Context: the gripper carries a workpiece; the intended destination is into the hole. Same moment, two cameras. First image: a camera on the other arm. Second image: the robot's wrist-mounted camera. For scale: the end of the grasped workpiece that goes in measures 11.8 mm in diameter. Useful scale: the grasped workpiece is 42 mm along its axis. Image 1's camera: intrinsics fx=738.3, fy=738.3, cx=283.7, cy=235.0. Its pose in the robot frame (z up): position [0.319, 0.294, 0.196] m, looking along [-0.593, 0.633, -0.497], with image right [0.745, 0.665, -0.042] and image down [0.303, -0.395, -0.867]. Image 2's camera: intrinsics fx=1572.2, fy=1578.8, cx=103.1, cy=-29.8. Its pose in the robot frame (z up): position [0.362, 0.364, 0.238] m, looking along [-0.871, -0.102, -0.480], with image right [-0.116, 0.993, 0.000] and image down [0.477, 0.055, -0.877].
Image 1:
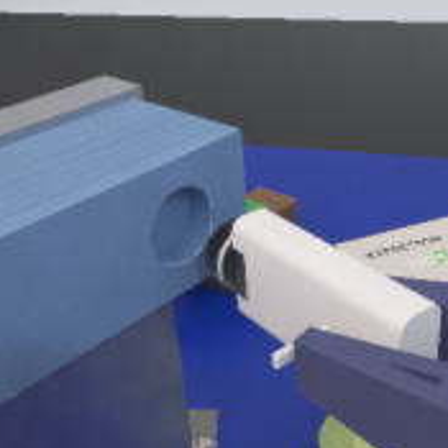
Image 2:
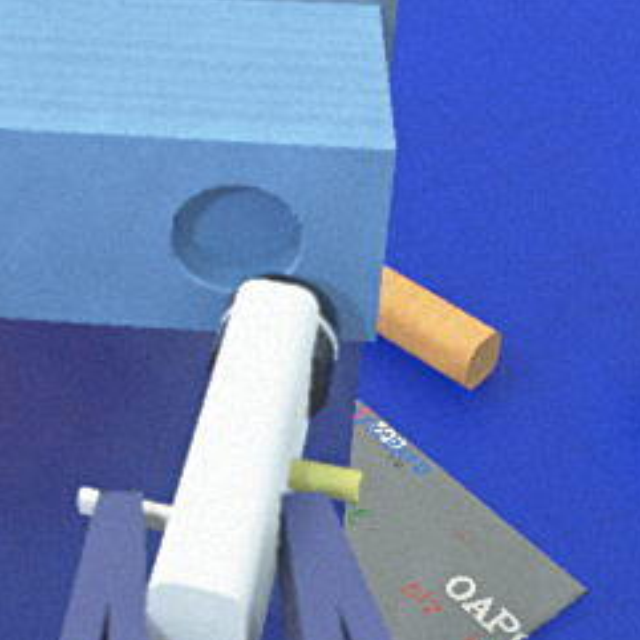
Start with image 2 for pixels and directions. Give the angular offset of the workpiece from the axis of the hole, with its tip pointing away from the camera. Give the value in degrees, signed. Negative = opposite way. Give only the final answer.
0
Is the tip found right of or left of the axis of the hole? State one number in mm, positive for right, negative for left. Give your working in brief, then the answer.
Tip at (284, 317), hole at (236, 240)
Gap along the axis ≈ 5.9 mm
Pushed straight in, it lands at (284, 279)
Its miss has a component of 48.7 px right
Scale that way ≈ 9.69 px/mm
Offset = 48.7 / 9.69 = 5.0 mm
So: 5.0
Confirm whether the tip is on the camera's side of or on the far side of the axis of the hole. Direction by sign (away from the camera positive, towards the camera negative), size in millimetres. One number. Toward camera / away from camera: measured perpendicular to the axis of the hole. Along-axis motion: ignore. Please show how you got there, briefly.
Image 2: tip at (284, 317), hole at (236, 240)
Image 1: tip at (232, 248), hole at (183, 226)
Let g be the gap along the axis, d the offset away from image 2's camera, and s the offset to the right in image 2
s ≈ 5.0 mm
In image 2 it looks 7.5 mm out along the axis: 0.62 g + 0.79 d - 0.02 s = 7.5
In image 1 it looks 0.2 mm across the axis (down is positive): 0.74 d - 0.68 s = 0.2
Solving: g = 6.1 mm, d = 4.9 mm
So: 4.9
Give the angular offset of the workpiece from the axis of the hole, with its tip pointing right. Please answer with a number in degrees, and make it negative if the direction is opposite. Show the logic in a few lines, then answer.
Tip at (284, 317)
30 mm back along its center line: (224, 550)
If it were straight, that would be at (286, 557)
The difference has a component of 62.6 px left
At about 11.88 px/mm, that's 62.6 / 11.88 = 5.3 mm
Its back end leans asin(5.3 / 30) = 10° that way, so its tip points right
So: 10
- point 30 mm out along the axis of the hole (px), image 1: (325, 285)
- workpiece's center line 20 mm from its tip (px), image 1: (309, 298)
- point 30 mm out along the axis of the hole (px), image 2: (228, 458)
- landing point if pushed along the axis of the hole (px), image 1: (208, 238)
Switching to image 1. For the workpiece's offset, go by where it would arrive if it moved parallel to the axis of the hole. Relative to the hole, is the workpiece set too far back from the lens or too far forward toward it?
Too far back from the lens, 7.0 mm.
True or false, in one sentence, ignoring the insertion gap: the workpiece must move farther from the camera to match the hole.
False, it must not move farther from the camera.
